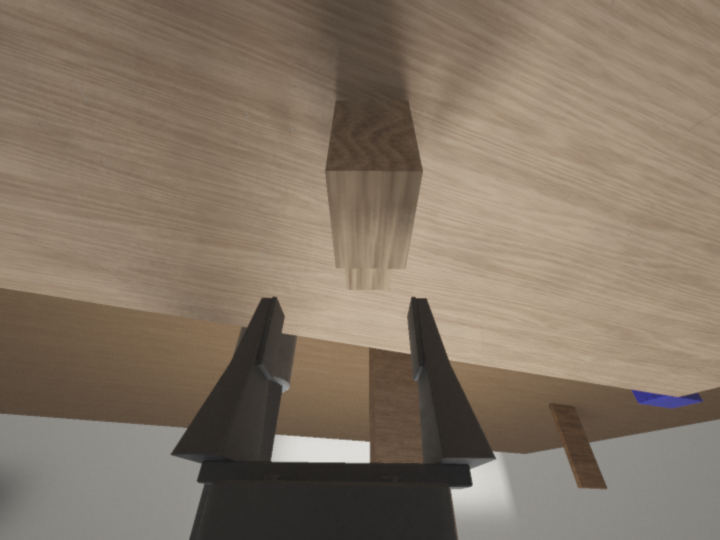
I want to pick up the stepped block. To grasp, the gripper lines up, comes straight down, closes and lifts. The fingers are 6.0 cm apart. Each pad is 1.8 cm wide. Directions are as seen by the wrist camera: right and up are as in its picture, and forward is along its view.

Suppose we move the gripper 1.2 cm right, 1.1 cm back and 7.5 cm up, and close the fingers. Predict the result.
It's held firmly, and lifts cleanly.
